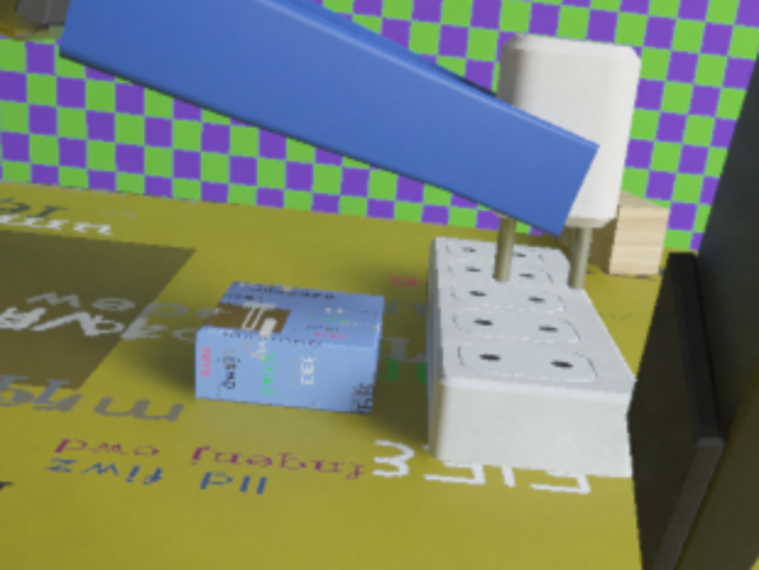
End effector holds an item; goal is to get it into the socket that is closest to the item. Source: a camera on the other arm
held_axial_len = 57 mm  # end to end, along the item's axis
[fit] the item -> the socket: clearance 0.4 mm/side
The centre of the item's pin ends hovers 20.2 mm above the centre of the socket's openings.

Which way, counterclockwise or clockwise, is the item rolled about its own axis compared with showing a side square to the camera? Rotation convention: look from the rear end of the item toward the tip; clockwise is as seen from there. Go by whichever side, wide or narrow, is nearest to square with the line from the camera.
counterclockwise

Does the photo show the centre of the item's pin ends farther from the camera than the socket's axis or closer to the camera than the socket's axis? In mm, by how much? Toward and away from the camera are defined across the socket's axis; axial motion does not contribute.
Unclear from this view: somewhere between 2.0 mm closer and 8.0 mm farther. I'd look again from closer, or from another side.

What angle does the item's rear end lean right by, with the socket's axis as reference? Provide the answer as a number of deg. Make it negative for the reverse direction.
0

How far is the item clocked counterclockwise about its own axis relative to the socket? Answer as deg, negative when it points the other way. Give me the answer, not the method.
0

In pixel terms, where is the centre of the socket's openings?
(526, 361)

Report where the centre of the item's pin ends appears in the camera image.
(537, 284)

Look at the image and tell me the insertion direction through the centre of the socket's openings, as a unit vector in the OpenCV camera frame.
[-0.10, 0.90, 0.41]

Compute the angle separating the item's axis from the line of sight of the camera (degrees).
78°

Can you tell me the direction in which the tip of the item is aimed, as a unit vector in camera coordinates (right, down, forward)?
[-0.10, 0.91, 0.41]

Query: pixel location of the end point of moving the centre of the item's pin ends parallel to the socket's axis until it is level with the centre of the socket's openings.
(526, 361)

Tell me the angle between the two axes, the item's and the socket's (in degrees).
0°
